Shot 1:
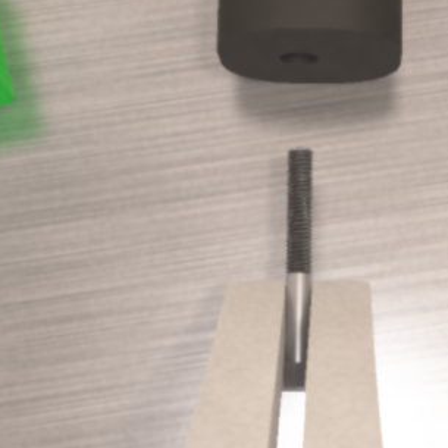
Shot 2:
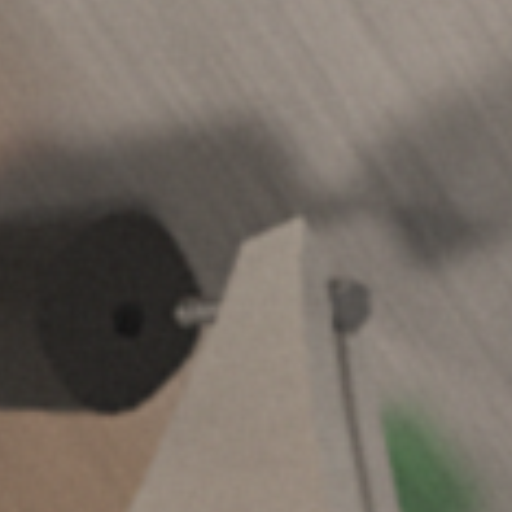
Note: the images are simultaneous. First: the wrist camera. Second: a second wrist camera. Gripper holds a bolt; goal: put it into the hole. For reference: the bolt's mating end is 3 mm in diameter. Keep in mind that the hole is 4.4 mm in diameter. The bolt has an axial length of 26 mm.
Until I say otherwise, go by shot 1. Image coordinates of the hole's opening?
(299, 58)
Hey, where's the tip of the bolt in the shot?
(300, 150)
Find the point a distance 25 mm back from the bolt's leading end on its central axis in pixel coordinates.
(297, 379)
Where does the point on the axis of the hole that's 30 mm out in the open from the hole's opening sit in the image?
(294, 326)
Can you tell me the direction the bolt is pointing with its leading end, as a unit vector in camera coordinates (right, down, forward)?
[-0.01, -0.97, 0.23]
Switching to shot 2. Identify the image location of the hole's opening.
(129, 319)
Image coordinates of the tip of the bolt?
(187, 312)
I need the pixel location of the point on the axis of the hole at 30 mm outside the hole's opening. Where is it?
(306, 313)
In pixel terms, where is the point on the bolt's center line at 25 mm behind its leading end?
(345, 305)
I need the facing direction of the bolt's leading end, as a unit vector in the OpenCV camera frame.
[-0.71, 0.17, 0.68]
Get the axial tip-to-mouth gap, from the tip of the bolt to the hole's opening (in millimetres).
11 mm
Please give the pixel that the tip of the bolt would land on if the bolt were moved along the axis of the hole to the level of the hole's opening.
(130, 314)
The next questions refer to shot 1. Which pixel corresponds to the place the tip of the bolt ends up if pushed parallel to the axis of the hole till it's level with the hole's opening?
(301, 59)
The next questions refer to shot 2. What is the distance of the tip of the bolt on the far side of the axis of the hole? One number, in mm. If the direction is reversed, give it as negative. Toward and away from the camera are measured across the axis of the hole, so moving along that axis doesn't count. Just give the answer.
0
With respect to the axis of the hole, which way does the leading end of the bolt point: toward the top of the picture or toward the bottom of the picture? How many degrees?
0°
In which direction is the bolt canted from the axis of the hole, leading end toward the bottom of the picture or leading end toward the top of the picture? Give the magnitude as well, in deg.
0°
